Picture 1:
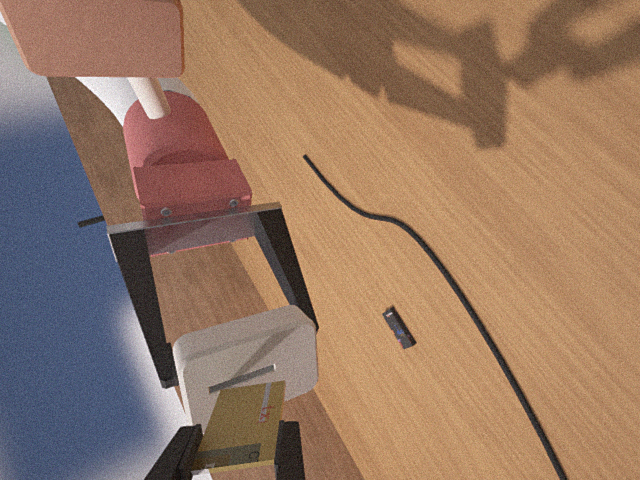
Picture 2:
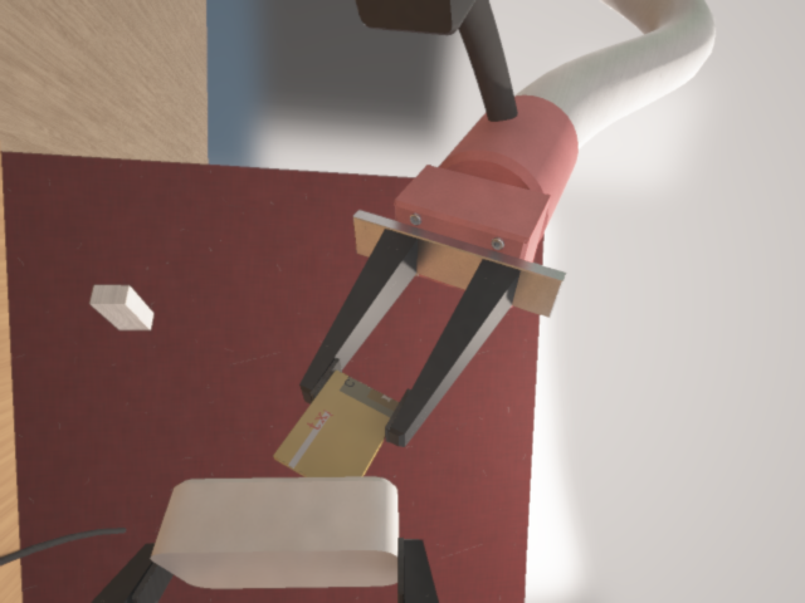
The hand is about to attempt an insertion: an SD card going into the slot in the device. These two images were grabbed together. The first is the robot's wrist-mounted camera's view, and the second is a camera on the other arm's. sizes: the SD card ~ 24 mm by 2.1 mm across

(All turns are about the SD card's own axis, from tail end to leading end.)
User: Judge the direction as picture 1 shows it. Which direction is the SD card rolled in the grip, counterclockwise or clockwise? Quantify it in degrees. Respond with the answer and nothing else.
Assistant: 7 degrees counterclockwise
